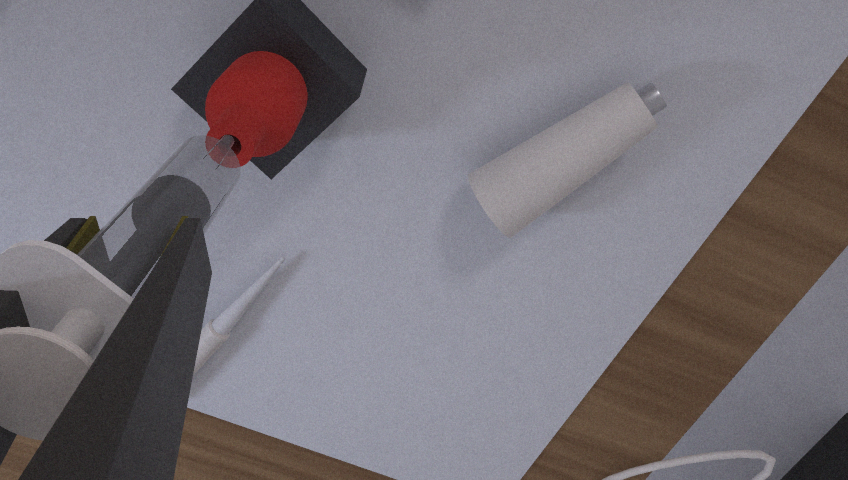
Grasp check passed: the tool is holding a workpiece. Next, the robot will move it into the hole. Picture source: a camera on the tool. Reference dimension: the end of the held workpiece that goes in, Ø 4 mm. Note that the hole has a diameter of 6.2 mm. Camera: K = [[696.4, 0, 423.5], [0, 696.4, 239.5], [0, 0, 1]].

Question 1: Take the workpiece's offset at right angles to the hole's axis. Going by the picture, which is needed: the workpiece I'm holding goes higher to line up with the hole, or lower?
lower
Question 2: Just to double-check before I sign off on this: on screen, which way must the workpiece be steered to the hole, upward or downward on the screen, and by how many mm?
Downward, 2.8 mm
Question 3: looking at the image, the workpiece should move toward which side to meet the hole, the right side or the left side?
the left side
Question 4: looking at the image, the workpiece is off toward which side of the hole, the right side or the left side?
the right side
